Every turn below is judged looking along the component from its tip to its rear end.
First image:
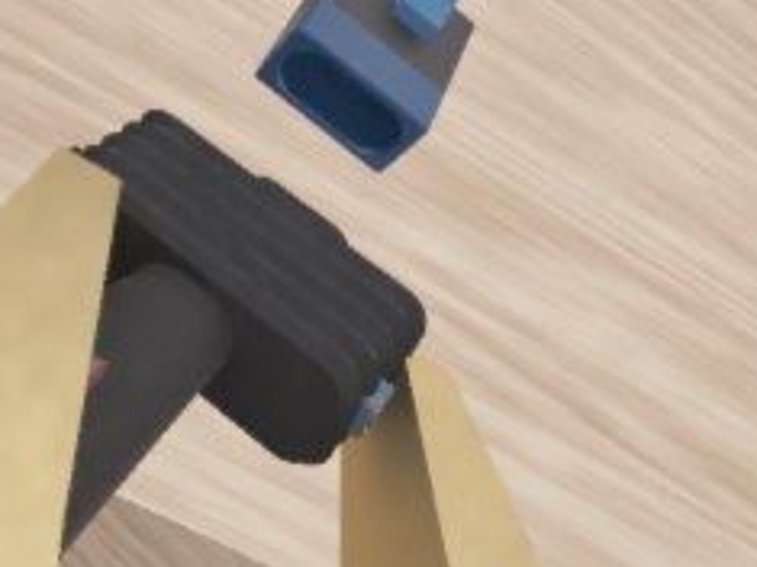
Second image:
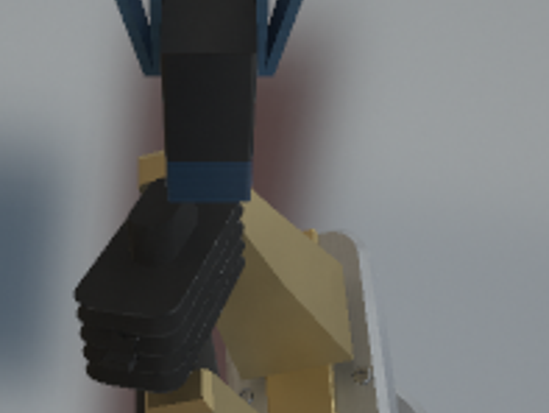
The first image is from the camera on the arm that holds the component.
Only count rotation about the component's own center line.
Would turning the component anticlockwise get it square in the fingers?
yes

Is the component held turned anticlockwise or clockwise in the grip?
clockwise
